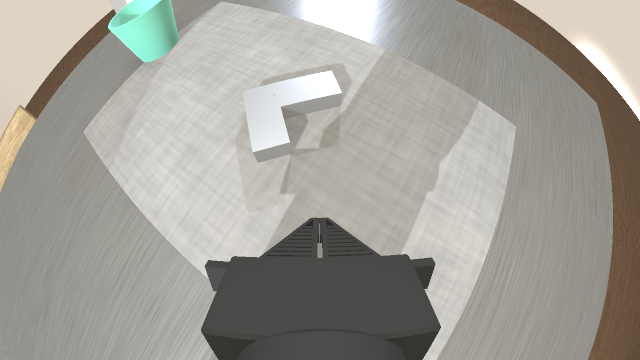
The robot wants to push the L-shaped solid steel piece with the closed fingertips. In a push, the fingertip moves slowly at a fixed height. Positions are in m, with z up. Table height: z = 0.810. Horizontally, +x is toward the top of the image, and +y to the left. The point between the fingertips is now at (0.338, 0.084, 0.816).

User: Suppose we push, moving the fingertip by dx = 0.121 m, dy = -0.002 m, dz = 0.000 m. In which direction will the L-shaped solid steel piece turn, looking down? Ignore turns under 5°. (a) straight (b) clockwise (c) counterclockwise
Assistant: c
